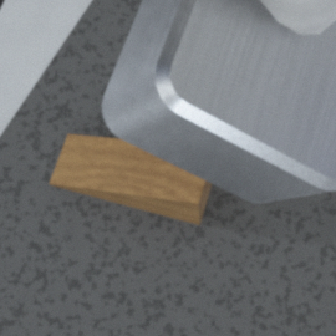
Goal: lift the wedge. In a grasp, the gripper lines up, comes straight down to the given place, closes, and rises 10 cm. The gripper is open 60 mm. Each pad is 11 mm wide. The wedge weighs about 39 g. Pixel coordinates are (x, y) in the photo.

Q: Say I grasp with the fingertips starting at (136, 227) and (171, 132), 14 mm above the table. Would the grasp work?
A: Yes.
